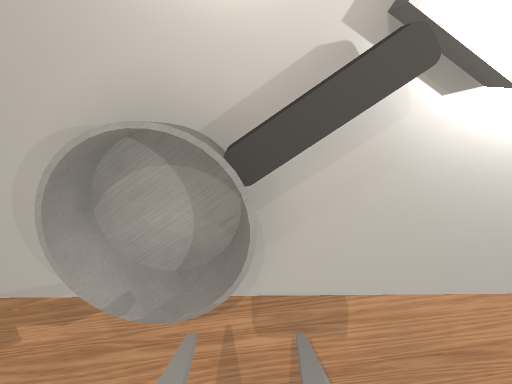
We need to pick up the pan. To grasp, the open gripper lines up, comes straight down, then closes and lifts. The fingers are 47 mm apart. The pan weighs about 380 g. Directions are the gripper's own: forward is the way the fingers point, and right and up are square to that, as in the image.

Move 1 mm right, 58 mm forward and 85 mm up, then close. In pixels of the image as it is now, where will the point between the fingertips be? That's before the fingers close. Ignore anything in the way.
(247, 136)

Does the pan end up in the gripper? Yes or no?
No

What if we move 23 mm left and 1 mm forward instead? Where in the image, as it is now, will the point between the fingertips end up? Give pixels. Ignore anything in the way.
(198, 335)

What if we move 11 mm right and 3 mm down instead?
(270, 340)

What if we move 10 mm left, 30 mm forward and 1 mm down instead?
(230, 299)

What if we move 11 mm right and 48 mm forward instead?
(267, 278)

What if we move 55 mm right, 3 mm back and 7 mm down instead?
(364, 350)

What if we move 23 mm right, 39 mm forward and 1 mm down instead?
(288, 289)

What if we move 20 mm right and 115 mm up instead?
(289, 78)
